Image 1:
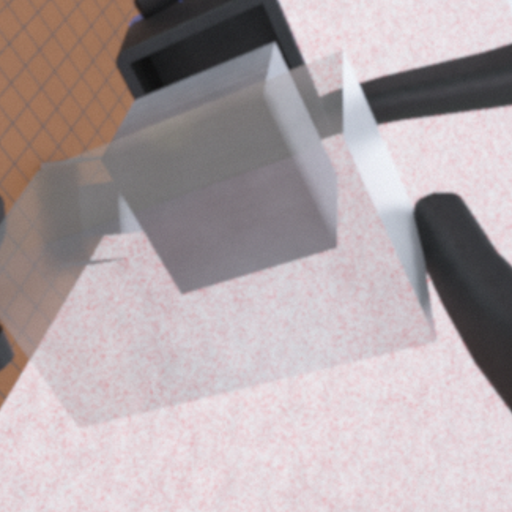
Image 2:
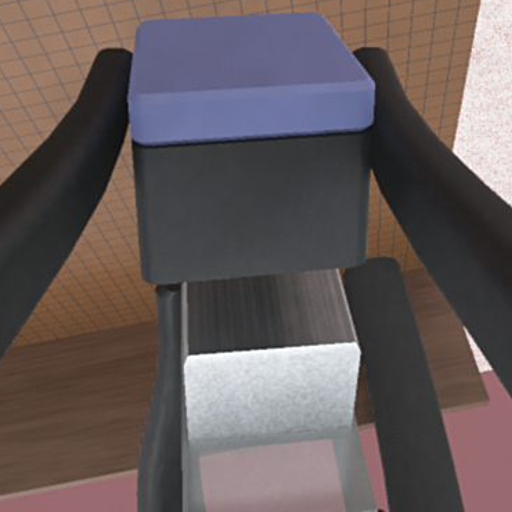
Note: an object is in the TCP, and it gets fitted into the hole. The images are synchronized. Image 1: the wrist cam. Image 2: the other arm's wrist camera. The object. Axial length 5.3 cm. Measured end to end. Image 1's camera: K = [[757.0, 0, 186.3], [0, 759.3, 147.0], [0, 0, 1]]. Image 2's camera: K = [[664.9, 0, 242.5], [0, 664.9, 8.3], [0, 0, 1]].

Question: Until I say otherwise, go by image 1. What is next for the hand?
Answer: Swing the object's tail end 9 deg to the right and 4 deg nearer to the camera, pivoting on its leading end. Move the object 2 mm to the left and 3 mm nearer to the camera. Then push it straight in.

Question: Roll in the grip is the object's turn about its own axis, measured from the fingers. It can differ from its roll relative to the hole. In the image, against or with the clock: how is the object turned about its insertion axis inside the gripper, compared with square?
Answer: against the clock

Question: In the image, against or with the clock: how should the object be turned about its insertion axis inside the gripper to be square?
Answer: with the clock

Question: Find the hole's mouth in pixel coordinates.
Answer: [224, 96]

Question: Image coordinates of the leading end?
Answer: [237, 134]

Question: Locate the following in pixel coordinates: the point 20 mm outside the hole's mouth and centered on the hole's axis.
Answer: [226, 132]

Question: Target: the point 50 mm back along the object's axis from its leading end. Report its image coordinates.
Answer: [194, 292]

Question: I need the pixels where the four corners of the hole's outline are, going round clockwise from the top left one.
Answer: [129, 63], [262, 2], [317, 129], [190, 181]

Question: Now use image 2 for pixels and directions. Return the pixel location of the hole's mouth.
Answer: [244, 210]

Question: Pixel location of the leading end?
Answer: [262, 280]

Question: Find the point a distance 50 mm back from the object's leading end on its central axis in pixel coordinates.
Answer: [260, 438]

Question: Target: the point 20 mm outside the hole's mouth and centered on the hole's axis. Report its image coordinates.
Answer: [245, 300]

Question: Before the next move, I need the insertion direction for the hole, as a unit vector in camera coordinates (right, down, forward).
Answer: [-0.02, -0.96, -0.29]

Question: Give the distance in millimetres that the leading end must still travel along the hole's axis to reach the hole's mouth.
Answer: 15 mm

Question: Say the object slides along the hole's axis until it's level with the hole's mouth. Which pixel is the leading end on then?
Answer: [262, 211]

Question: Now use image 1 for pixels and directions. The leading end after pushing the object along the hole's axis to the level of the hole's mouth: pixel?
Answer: [234, 107]

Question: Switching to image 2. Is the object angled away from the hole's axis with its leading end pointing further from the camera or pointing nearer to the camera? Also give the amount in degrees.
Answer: Nearer, 10 deg

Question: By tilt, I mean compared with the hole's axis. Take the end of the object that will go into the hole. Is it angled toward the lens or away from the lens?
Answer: Toward the lens
